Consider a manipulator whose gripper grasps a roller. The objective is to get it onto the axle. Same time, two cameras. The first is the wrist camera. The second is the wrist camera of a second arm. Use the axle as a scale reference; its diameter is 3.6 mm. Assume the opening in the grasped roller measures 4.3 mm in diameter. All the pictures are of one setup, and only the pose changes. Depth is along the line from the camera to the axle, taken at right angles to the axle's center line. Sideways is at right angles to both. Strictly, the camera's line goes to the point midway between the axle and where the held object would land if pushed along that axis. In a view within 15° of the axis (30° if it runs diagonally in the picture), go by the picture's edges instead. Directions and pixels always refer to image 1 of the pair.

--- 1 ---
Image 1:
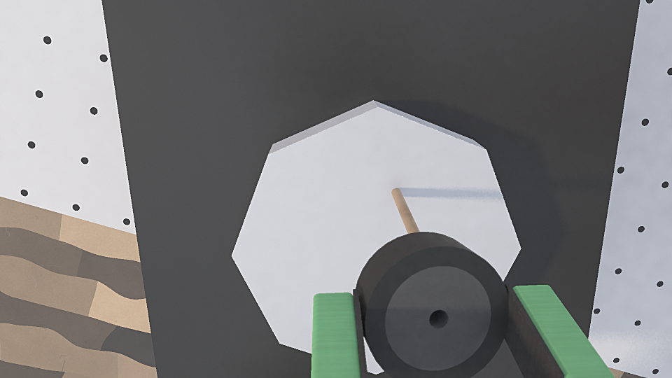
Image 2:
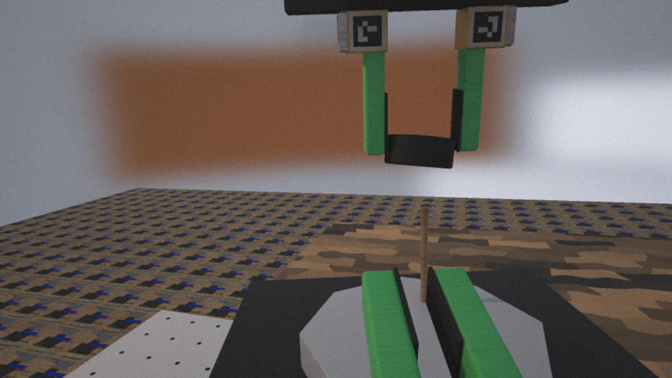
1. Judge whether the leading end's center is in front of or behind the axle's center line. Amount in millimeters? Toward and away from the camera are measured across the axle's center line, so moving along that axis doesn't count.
1.2 mm behind

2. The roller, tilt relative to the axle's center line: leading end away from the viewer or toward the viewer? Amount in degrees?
5° away

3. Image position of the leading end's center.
[419, 296]

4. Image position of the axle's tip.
[420, 248]

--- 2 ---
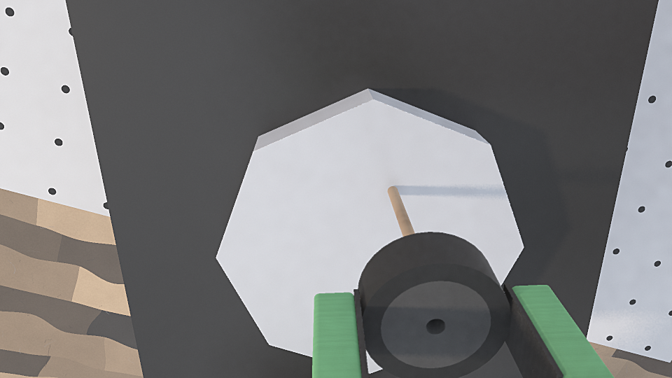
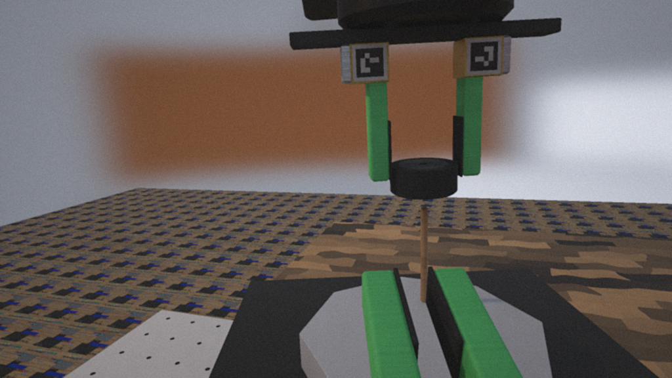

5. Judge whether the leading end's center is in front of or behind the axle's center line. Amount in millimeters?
0.4 mm behind

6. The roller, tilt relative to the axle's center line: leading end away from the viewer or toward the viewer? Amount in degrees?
2° toward

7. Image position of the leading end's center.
[424, 288]

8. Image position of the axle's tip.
[421, 267]

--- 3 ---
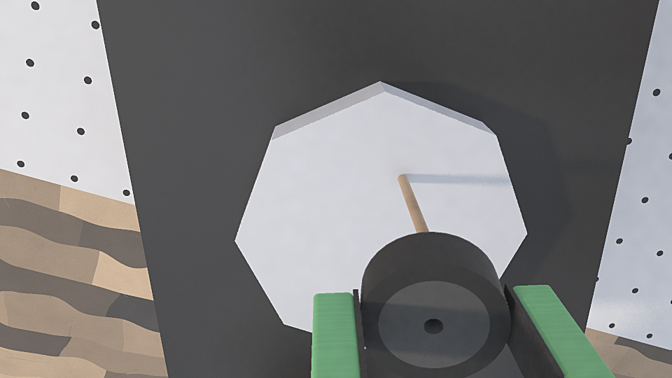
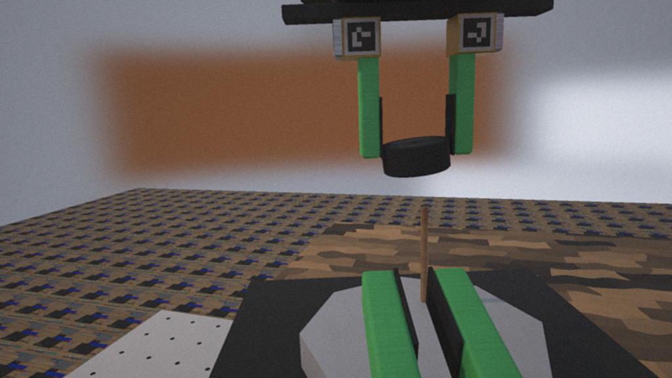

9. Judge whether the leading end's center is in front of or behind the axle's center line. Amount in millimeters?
1.4 mm in front

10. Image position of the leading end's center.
[428, 288]

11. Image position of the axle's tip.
[429, 248]

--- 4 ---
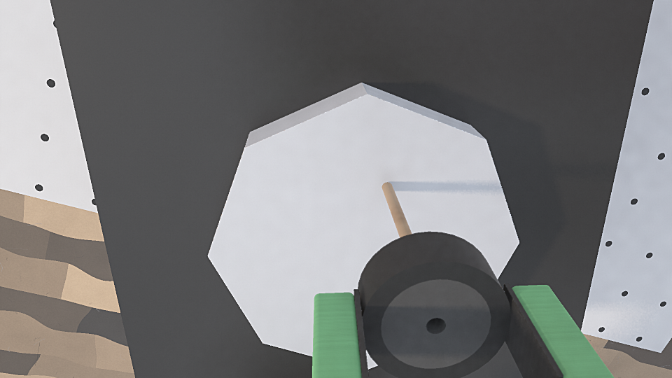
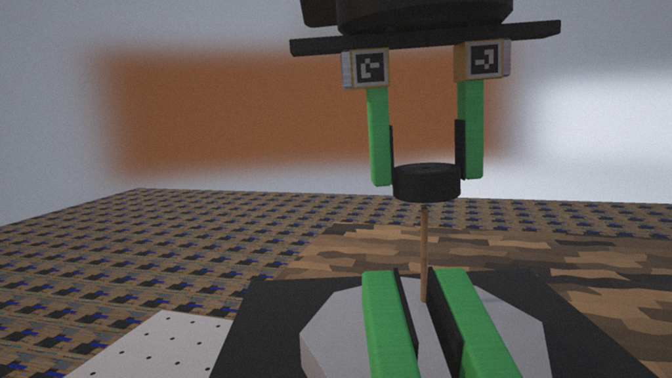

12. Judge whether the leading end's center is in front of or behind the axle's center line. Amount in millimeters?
2.3 mm behind

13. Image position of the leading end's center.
[424, 289]

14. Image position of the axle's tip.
[417, 266]
